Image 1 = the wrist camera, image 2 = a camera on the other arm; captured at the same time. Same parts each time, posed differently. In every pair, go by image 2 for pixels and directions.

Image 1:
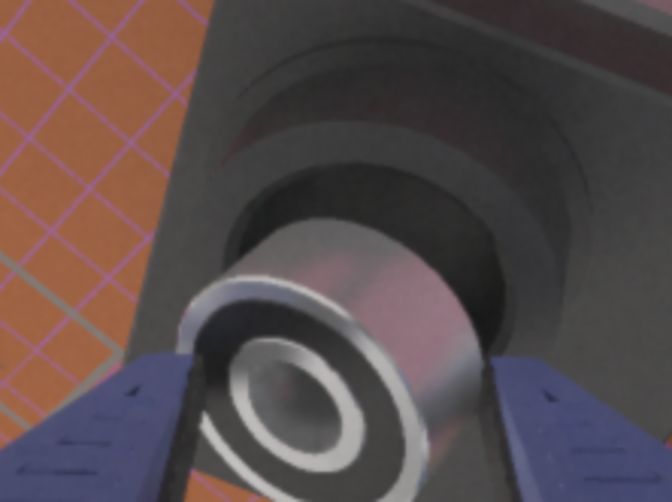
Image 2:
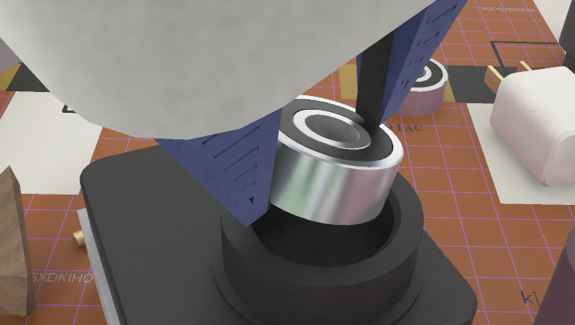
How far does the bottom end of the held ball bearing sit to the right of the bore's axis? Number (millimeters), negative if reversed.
-1.7
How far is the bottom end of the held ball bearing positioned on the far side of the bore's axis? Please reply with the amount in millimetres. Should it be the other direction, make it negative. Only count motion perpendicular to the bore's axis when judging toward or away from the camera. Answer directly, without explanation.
1.4
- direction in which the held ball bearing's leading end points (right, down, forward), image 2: [-0.27, 0.84, 0.47]

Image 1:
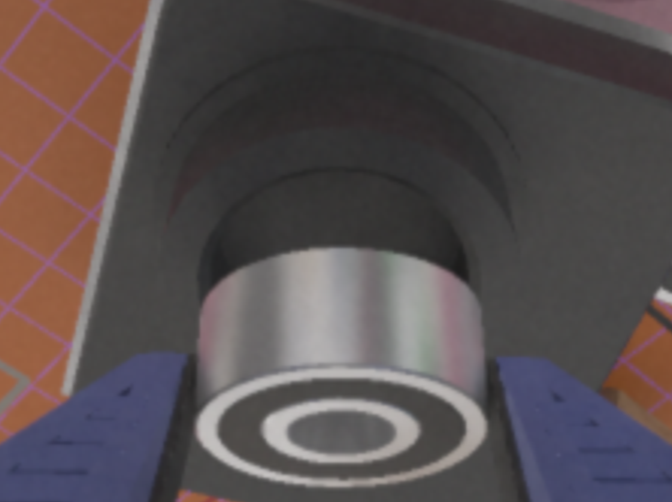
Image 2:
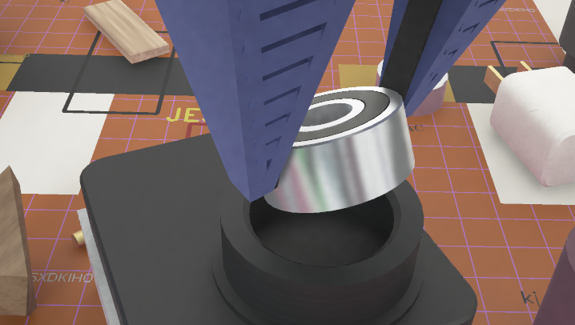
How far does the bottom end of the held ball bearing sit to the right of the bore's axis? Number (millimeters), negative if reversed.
2.2
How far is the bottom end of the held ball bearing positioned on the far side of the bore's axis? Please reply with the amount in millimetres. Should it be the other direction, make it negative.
-2.4
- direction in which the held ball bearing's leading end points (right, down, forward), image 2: [0.24, 0.89, 0.39]
